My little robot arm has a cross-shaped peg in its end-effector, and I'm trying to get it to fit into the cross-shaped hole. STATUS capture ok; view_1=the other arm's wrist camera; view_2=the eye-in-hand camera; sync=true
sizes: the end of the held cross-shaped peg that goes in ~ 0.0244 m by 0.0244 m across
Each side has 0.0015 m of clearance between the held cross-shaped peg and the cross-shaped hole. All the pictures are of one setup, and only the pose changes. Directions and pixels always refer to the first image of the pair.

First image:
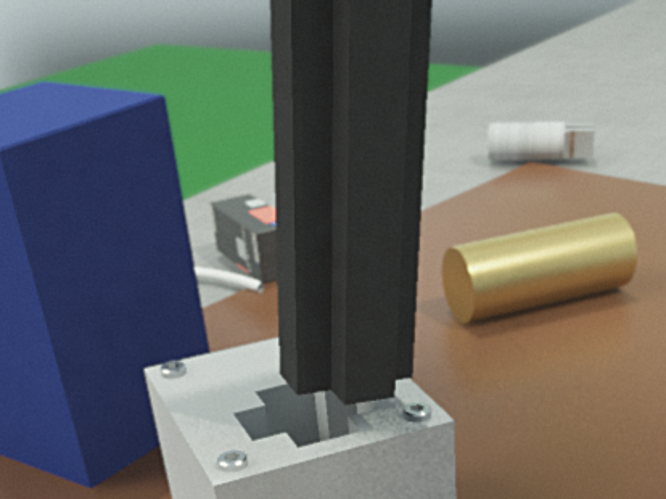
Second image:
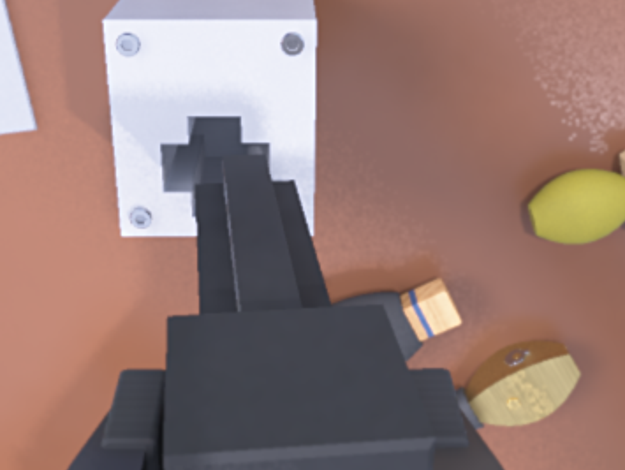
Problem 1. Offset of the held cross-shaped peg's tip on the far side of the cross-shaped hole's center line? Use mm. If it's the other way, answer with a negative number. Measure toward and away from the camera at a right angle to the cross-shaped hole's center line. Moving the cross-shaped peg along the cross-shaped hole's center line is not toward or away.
-2.9

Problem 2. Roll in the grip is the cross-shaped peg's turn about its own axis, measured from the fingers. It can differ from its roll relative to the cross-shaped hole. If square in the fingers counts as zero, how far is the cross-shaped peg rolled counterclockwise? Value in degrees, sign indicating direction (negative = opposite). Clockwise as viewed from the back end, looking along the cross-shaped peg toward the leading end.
0

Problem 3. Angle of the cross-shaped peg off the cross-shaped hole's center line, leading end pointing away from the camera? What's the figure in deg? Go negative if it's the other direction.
-2

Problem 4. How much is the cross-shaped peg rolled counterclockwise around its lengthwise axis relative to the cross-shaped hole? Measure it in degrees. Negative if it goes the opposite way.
0
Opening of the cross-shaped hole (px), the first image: (305, 410)
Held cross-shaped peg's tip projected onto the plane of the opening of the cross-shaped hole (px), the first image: (349, 413)
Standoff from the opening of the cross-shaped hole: 8.3 mm

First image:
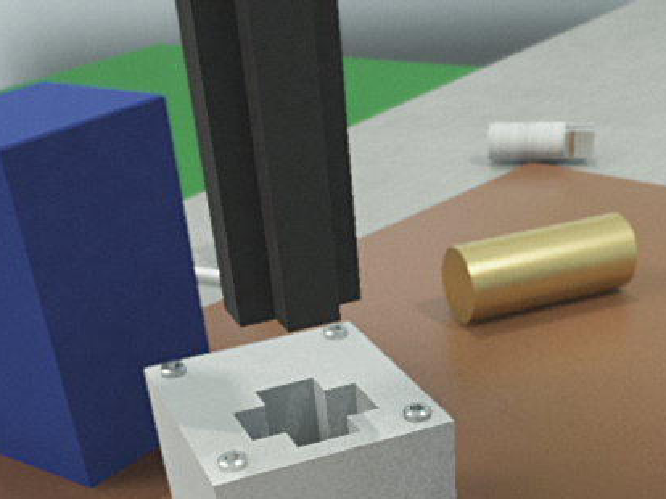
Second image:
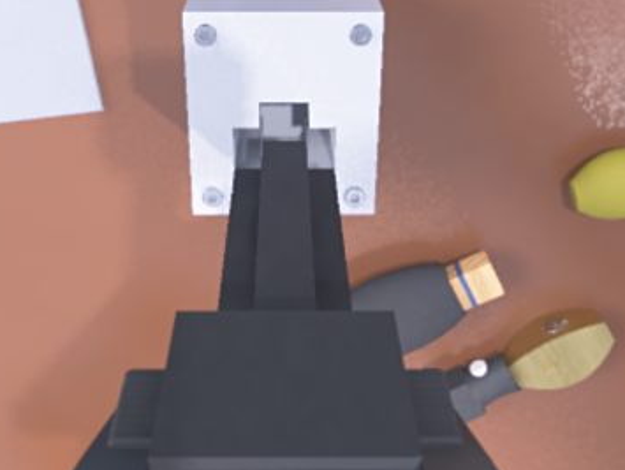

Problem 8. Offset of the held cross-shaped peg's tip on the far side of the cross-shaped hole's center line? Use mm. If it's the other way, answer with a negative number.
0.0

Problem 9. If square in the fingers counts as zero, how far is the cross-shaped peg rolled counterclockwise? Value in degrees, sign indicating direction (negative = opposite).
0

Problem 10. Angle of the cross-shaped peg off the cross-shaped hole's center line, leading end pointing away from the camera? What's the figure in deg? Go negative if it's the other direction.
0

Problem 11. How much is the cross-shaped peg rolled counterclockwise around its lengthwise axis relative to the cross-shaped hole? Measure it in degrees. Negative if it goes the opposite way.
0
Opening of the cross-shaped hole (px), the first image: (305, 410)
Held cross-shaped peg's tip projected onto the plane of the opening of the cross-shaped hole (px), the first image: (305, 410)
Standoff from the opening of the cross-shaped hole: 23.0 mm
